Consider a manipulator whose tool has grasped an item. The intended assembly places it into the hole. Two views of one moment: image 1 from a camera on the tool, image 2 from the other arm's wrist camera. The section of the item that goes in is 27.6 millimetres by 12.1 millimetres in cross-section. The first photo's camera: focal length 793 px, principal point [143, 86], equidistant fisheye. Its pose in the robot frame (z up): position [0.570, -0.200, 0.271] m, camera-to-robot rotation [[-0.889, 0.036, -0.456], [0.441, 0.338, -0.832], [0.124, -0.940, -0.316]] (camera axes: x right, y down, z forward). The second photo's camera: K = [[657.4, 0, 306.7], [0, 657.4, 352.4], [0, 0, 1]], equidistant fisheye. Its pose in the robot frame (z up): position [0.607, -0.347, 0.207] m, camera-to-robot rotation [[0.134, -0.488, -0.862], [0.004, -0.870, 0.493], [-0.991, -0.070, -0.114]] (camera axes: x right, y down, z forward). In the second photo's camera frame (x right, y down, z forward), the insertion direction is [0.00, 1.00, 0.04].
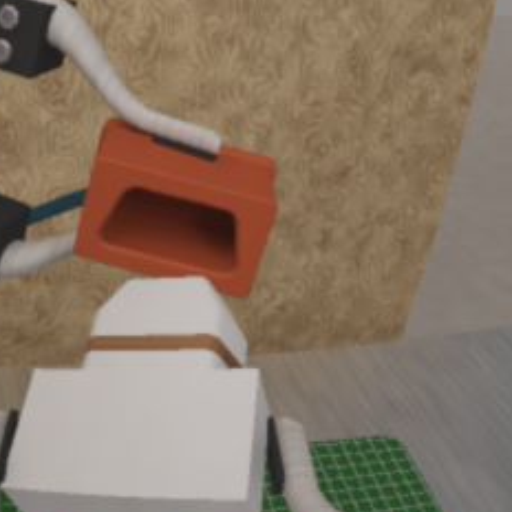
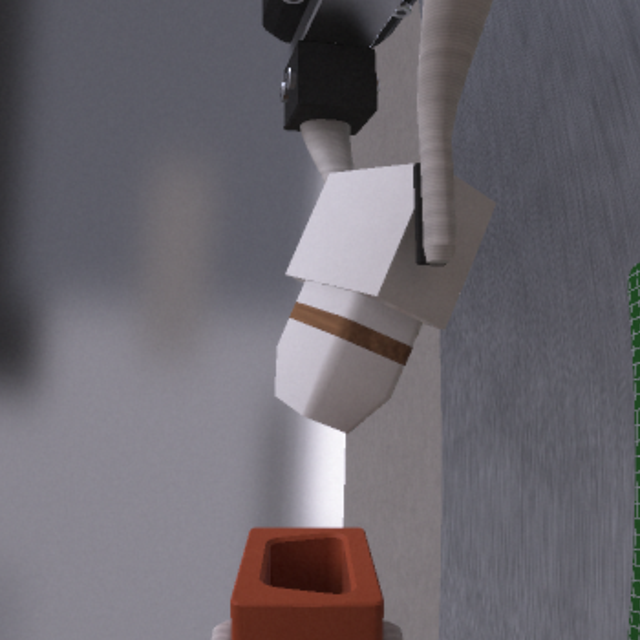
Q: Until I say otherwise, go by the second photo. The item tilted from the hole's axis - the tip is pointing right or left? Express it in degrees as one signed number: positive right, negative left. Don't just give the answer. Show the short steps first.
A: Tip at [307, 412]
30 mm back along its center line: [375, 253]
If it were straight, that would be at [307, 238]
The difference has a component of 68.6 px right
At about 5.78 px/mm, that's 68.6 / 5.78 = 11.9 mm
Its rear end leans asin(11.9 / 30) = 23° that way, so its tip points left
Final answer: -23
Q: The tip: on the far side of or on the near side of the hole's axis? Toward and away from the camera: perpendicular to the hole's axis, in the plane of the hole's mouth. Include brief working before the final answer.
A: The second photo: tip at [307, 412], hole at [307, 559]
The first photo: tip at [169, 292], hole at [173, 231]
Let g be the gap along the axis, d the offset away from the second photo's camera, and s the offset to the right in the second photo
s ≈ 0.0 mm
In the second photo it looks 25.3 mm out along the axis: 0.94 g + 0.35 d = 25.3
In the first photo it looks 0.7 mm across the axis (right is positive): 0.99 d - 0.15 s = 0.7
Solving: g = 26.7 mm, d = 0.7 mm
Final answer: far side
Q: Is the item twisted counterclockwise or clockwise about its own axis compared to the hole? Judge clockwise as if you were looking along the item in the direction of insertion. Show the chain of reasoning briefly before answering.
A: Across its tip, its midline runs from [287, 404] to [326, 419]
Matched to the hole, that would run from [285, 402] to [328, 421]
So it's rolled about 25° counterclockwise
Final answer: counterclockwise
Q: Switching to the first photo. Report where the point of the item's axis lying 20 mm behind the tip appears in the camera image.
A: [153, 386]
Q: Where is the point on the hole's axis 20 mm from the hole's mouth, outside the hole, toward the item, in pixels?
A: [168, 274]
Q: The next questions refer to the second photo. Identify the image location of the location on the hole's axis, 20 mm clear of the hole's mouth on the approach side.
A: [307, 451]
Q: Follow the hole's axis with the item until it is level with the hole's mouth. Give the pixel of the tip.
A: [307, 558]
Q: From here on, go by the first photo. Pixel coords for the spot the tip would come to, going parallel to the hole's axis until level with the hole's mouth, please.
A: [176, 232]
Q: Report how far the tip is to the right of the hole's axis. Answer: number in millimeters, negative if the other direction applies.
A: 0.7
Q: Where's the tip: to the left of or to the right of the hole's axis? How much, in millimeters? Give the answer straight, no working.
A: 0.7 mm right
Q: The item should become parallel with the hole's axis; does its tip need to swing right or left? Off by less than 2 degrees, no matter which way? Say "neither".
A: left
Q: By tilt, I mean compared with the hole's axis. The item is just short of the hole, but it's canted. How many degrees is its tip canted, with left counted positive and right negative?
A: -3°
